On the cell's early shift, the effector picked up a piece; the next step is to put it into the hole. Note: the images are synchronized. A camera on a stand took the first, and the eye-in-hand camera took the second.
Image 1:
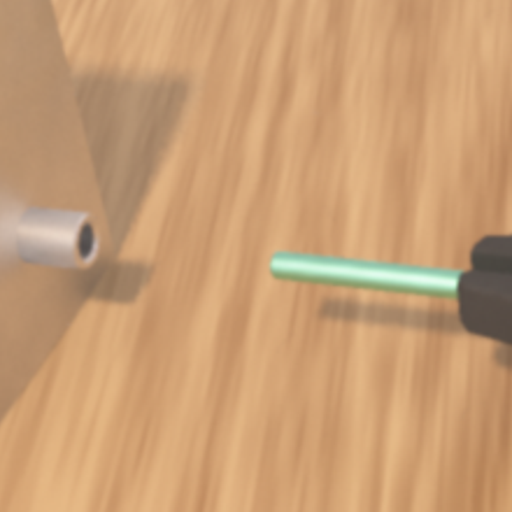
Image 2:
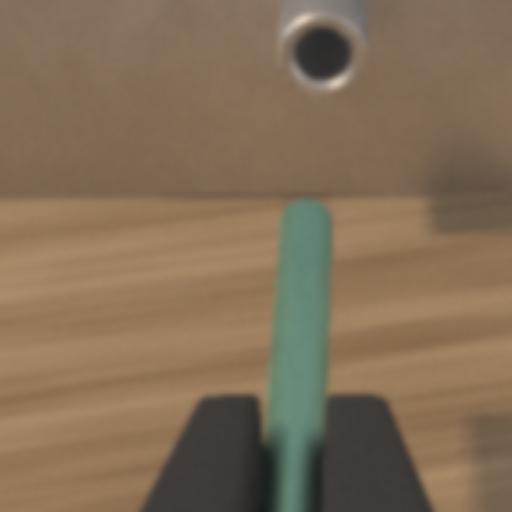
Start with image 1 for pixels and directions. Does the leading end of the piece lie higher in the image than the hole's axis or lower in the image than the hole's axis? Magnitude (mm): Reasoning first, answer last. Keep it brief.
Tip at (274, 264), hole at (88, 241)
Gap along the axis ≈ 39.7 mm
Pushed straight in, it lands at (86, 244)
Its miss has a component of 2.8 px toward the bottom of the picture
Scale that way ≈ 5.1 px/mm
Offset = 2.8 / 5.1 = 0.5 mm
Answer: 0.5 mm lower

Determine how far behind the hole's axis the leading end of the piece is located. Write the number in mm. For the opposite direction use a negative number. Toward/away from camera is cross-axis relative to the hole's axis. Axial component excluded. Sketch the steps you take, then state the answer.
Image 1: tip at (274, 264), hole at (88, 241)
Image 2: tip at (306, 219), hole at (322, 57)
Let g be the gap along the axis, d the offset away from image 1's camera, and s the offset downward in image 1
s ≈ 0.5 mm
In image 1 it looks 35.0 mm out along the axis: 0.89 g + 0.46 d = 35.0
In image 2 it looks -0.9 mm across the axis (right is positive): 0.82 d - 0.57 s = -0.9
Solving: g = 39.7 mm, d = -0.8 mm
Answer: -0.8
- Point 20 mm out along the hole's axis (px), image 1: (181, 251)
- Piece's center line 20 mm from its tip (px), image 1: (373, 275)
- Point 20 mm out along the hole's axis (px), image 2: (319, 132)
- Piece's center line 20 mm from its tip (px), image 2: (301, 326)
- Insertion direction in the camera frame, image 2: [0.00, -0.60, 0.80]
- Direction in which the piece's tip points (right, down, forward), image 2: [0.00, -0.60, 0.80]
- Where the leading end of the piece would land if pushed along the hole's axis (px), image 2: (315, 57)

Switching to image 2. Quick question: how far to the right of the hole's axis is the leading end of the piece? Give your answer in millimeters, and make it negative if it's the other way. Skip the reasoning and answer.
-0.9

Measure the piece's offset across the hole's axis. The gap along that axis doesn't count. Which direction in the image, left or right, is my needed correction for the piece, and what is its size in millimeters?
Right, 0.9 mm
